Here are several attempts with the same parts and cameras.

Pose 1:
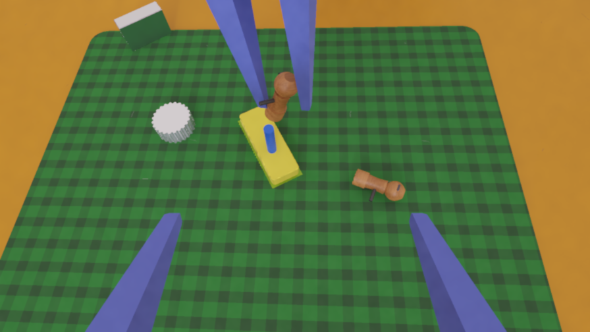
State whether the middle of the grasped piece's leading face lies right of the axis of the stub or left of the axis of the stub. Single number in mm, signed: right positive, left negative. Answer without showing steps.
5
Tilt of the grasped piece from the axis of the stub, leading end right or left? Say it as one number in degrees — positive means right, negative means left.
-18.2
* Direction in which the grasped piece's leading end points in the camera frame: [-0.29, 0.43, 0.85]
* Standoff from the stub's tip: 19 mm

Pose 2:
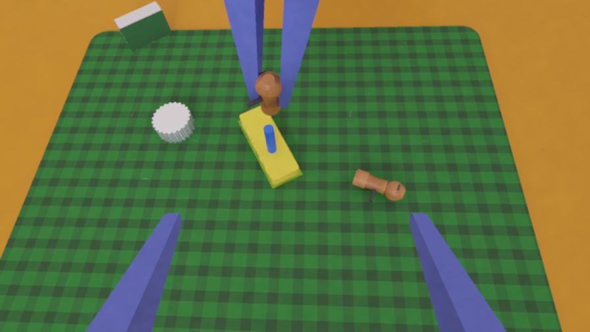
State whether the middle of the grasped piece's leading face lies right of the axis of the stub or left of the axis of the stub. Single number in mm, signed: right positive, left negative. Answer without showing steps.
4
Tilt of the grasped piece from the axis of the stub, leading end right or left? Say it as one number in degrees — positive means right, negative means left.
-1.1
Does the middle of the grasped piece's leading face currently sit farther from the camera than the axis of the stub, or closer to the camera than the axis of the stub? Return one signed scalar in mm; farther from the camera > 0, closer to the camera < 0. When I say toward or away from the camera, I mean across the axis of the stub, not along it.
-1
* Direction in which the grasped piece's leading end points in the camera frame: [-0.03, 0.22, 0.98]
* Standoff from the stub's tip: 29 mm

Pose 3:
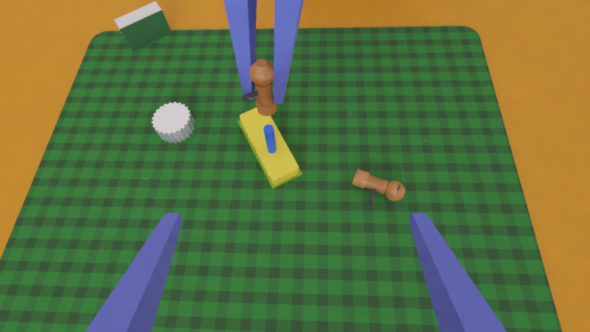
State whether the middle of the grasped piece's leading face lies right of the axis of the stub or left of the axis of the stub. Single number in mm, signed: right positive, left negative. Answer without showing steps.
1
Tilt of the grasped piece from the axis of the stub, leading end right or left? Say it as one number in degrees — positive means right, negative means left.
-1.3
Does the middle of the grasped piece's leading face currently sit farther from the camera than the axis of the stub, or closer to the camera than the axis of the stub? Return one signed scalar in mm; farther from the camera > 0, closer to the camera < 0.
1
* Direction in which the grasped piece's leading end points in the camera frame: [0.02, 0.55, 0.84]
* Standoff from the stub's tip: 24 mm

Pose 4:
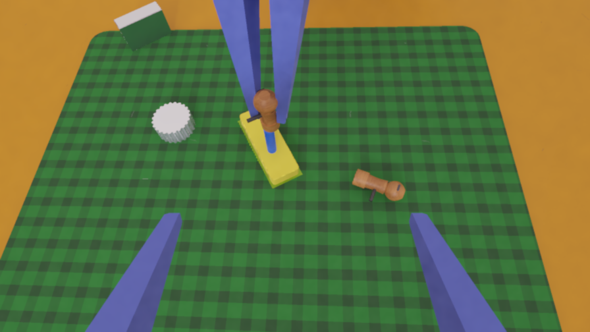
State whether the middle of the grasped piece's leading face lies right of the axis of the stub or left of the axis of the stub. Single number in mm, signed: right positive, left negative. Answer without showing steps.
2
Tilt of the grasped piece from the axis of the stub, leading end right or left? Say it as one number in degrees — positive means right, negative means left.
1.9
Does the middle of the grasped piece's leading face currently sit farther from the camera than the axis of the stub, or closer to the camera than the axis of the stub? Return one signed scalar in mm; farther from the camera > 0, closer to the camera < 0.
-2
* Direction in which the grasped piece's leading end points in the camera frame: [0.04, 0.33, 0.94]
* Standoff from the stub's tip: 10 mm

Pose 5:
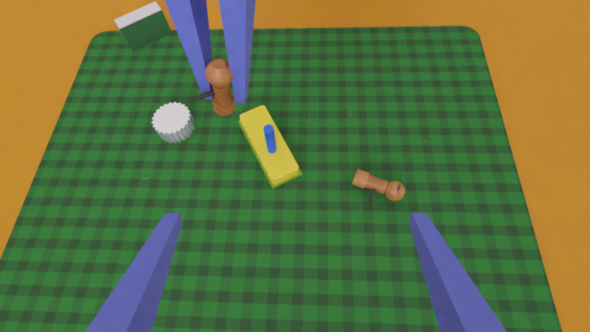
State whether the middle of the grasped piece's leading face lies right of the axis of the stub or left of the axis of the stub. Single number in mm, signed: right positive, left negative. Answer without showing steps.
-25
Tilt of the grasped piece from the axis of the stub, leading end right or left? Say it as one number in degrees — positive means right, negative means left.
-6.6
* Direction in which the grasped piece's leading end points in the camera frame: [-0.09, 0.44, 0.89]
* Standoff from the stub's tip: 38 mm

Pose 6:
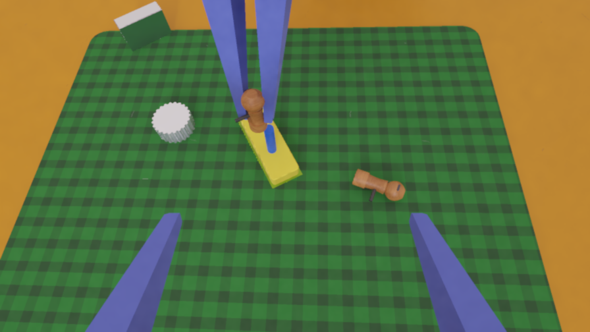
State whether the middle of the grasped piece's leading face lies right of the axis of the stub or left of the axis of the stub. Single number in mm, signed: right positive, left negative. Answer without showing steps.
-7
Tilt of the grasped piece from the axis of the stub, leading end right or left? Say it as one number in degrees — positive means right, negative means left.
0.0
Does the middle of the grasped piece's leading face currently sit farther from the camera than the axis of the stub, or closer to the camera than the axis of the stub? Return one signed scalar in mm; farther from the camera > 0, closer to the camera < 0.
3
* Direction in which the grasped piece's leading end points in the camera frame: [0.02, 0.40, 0.91]
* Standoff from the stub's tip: 2 mm

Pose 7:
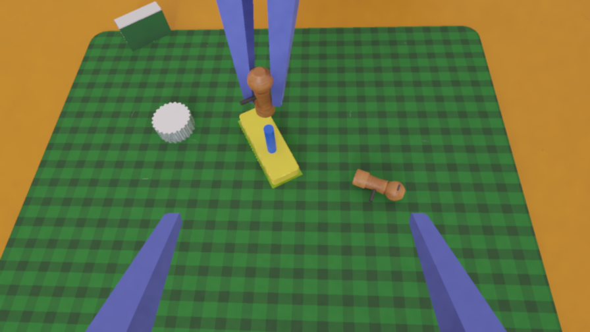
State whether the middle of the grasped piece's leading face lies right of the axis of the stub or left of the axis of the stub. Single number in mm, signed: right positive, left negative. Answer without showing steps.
0
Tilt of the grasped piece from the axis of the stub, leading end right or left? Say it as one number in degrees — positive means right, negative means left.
0.0
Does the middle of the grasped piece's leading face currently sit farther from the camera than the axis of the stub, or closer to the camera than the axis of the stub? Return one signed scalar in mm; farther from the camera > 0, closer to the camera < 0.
0
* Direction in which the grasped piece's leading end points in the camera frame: [0.02, 0.40, 0.91]
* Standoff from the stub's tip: 25 mm

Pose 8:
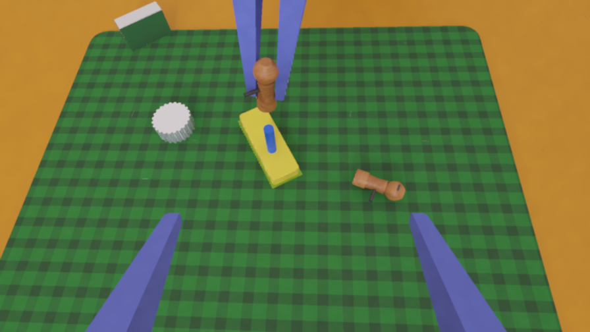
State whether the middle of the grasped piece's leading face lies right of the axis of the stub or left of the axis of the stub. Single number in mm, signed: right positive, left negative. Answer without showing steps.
1
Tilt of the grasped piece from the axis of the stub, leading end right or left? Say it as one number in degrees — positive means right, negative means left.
-4.7
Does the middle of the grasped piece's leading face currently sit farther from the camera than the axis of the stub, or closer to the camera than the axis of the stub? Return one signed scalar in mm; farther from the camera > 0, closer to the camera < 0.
3
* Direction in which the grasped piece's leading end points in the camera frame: [-0.05, 0.49, 0.87]
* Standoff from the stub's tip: 25 mm
